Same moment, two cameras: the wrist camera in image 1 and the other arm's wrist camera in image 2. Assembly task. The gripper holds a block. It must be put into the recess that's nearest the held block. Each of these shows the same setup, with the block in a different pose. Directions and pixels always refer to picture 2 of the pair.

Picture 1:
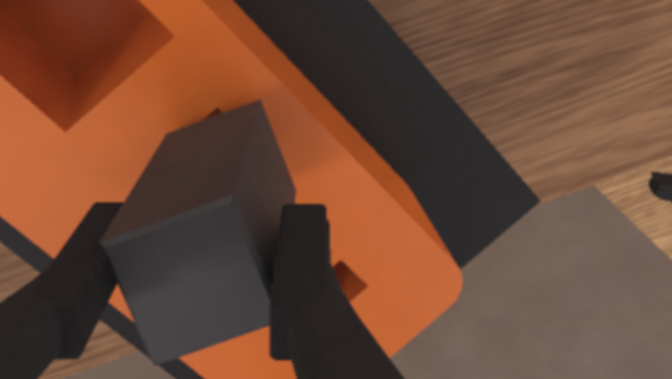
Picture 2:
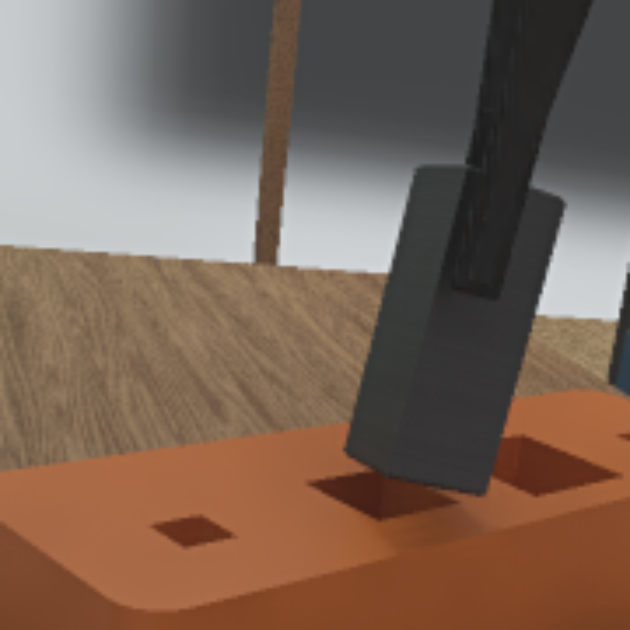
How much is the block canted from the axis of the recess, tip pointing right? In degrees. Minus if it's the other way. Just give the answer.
-7
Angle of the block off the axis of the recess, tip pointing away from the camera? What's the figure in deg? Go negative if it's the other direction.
-12
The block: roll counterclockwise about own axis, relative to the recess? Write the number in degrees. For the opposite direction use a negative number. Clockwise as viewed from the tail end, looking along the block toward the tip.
-20
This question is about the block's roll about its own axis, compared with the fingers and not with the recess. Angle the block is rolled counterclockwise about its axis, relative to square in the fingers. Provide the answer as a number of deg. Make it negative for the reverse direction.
+21
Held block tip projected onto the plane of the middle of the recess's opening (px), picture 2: [409, 502]

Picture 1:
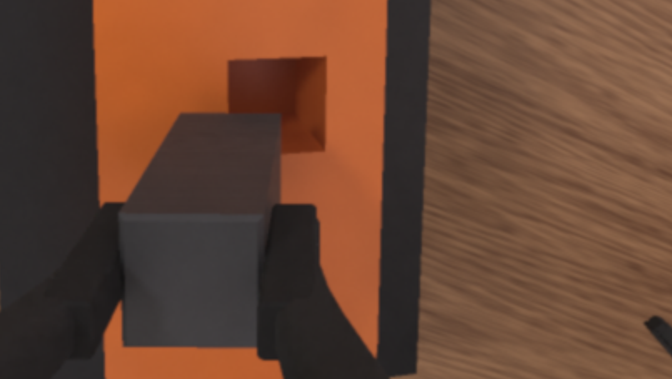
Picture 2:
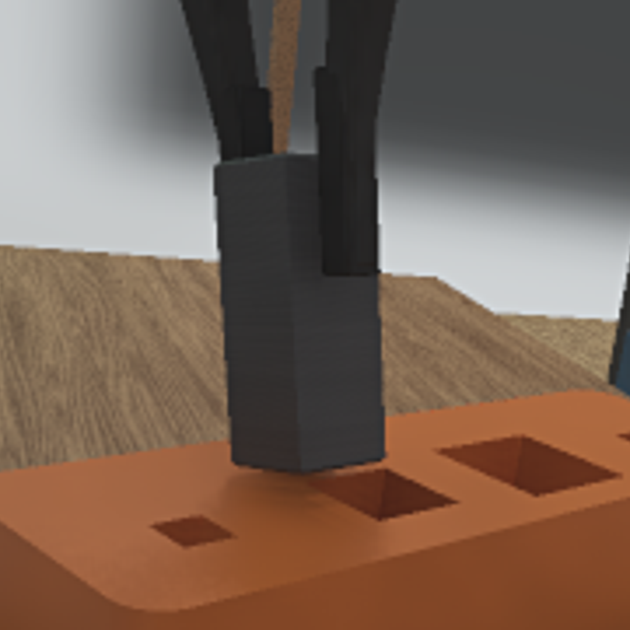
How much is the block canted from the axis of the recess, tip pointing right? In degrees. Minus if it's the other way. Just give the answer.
+9
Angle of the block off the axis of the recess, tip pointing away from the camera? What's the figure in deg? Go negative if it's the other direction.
-11
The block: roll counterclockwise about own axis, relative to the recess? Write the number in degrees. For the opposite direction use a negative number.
0
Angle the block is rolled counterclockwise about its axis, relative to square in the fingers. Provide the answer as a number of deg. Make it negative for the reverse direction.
0
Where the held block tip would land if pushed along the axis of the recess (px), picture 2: [307, 482]

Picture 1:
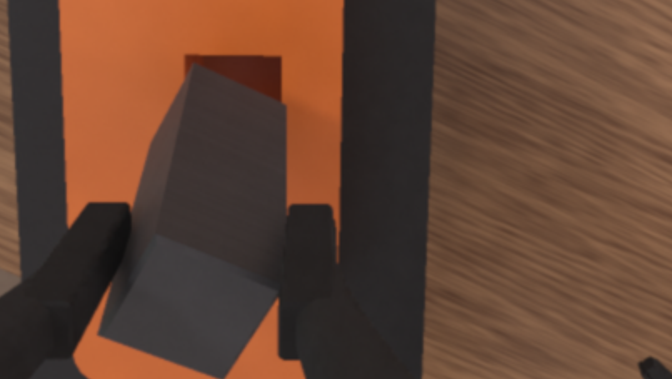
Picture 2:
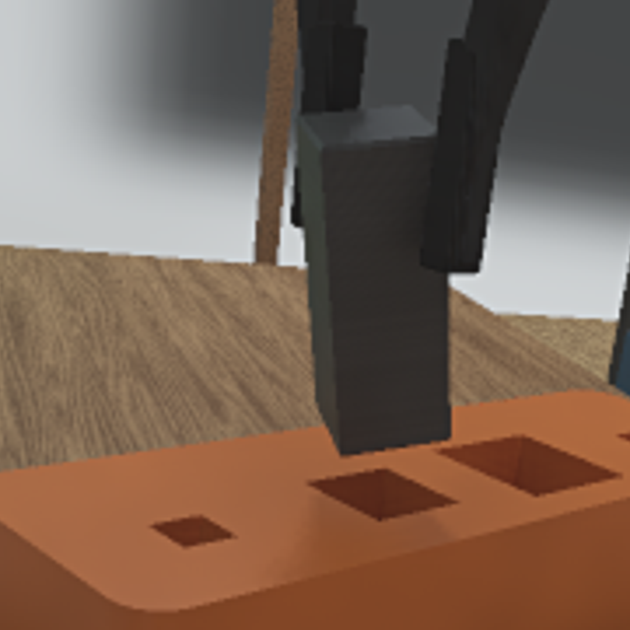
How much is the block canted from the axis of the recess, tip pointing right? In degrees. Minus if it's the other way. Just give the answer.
+8
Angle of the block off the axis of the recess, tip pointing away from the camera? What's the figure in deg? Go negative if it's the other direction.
+12
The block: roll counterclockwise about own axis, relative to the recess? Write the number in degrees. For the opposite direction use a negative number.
-28
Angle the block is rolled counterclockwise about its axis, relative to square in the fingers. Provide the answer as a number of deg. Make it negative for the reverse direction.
-28
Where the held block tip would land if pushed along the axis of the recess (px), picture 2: [373, 490]
